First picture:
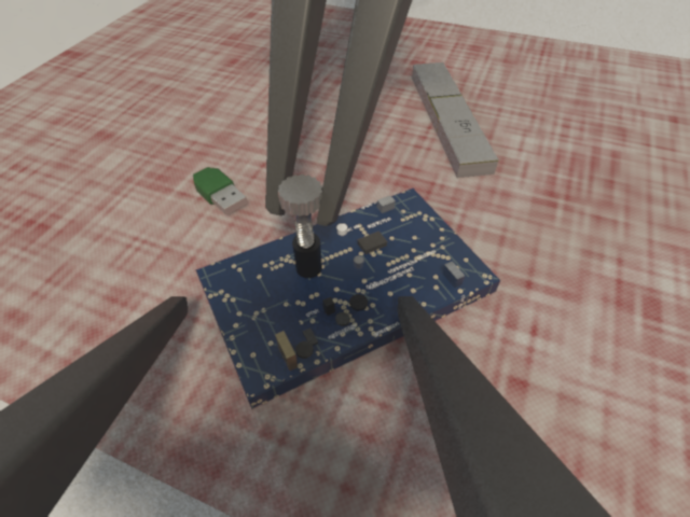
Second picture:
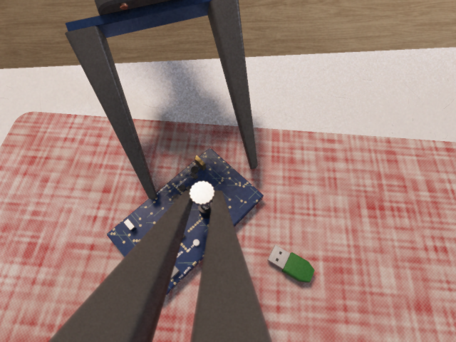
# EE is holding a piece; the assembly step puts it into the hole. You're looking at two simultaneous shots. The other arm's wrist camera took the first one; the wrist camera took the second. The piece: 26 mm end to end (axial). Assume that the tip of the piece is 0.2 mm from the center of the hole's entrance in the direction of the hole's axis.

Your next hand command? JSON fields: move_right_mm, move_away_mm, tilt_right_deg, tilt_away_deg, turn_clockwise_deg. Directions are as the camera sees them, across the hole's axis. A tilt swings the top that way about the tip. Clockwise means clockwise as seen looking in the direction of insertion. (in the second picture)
{"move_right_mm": -0.2, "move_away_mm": 0.0, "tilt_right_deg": 0, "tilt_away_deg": 0, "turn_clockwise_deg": 0}
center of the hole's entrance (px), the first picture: (306, 242)
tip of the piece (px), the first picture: (305, 241)
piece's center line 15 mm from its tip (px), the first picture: (302, 212)
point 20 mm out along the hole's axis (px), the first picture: (301, 201)
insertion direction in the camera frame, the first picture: [0.02, 0.64, 0.77]
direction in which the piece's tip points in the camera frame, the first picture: [0.02, 0.64, 0.77]
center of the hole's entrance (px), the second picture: (205, 205)
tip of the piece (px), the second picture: (205, 205)
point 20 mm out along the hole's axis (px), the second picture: (202, 195)
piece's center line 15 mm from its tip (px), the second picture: (203, 198)
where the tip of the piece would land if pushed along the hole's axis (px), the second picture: (205, 205)
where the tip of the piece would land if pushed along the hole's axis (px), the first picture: (305, 242)
